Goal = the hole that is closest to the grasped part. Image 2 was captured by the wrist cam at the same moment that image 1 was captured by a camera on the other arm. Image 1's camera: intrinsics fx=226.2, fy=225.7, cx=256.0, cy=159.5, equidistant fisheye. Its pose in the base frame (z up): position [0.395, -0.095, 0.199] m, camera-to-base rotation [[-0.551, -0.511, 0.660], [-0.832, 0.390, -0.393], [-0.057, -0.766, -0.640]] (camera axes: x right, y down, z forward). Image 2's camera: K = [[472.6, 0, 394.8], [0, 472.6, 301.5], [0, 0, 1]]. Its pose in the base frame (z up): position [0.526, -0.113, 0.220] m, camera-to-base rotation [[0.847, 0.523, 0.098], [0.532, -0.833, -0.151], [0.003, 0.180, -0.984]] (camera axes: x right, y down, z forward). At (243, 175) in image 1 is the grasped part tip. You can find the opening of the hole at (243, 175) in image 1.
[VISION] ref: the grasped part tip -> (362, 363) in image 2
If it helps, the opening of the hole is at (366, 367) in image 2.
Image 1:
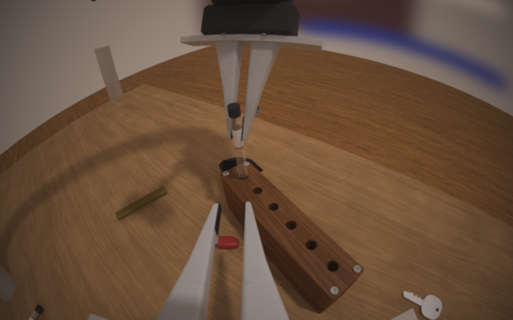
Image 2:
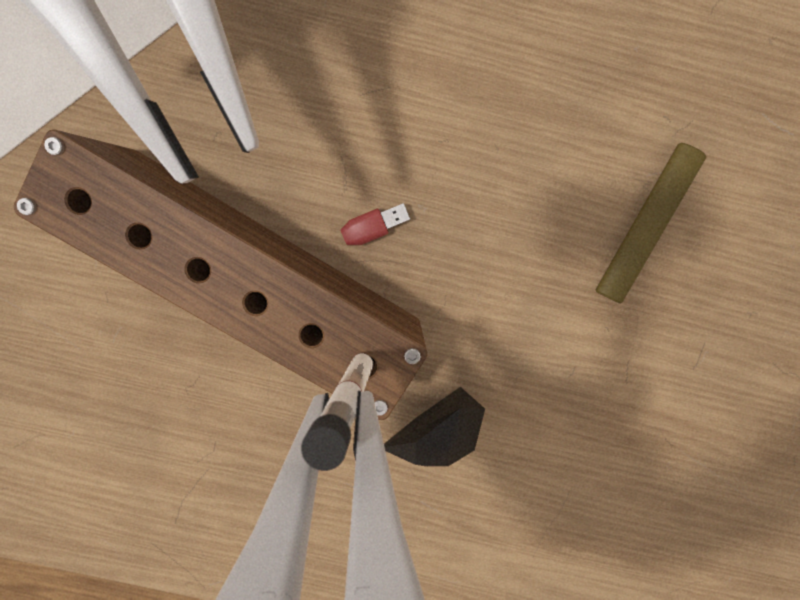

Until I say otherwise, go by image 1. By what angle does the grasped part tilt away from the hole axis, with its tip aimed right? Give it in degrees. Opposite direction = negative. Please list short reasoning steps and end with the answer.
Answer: Tip at (243, 175)
50 mm back along its center line: (237, 137)
If it were straight, that would be at (238, 134)
The difference has a component of 0.6 px left
At about 1.15 px/mm, that's 0.6 / 1.15 = 0.5 mm
Its rear end leans asin(0.5 / 50) = 1° that way, so its tip points right
=> +1
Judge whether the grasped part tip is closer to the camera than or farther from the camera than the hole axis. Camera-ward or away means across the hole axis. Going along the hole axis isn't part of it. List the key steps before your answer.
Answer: Image 1: tip at (243, 175), hole at (243, 175)
Image 2: tip at (362, 363), hole at (366, 367)
Let g be the gap along the axis, d the offset away from image 1's camera, and s the offset to the right in image 1
s ≈ -0.3 mm
In image 1 it looks 0.4 mm out along the axis: 0.73 g + 0.69 d = 0.4
In image 2 it looks -1.7 mm across the axis (right is positive): 0.68 d - 0.74 s = -1.7
Solving: g = 3.2 mm, d = -2.8 mm
=> closer
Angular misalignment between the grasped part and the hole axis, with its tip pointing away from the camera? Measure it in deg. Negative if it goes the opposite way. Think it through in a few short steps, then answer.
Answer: Tip at (243, 175)
50 mm back along its center line: (237, 137)
If it were straight, that would be at (238, 134)
The difference has a component of 2.7 px closer to the camera
At about 0.63 px/mm, that's 2.7 / 0.63 = 4.3 mm
Its rear end leans asin(4.3 / 50) = 5° that way, so its tip points farther from the camera
=> +5
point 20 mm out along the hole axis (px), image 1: (241, 161)
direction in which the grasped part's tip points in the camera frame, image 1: [0.05, 0.71, 0.70]
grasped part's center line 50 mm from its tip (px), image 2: (344, 403)
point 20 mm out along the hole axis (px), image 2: (362, 384)
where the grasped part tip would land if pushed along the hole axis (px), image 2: (362, 361)
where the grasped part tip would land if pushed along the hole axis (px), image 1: (243, 177)
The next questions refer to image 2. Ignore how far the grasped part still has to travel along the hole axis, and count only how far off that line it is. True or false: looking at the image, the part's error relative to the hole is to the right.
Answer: False
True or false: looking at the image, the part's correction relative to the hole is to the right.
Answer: True
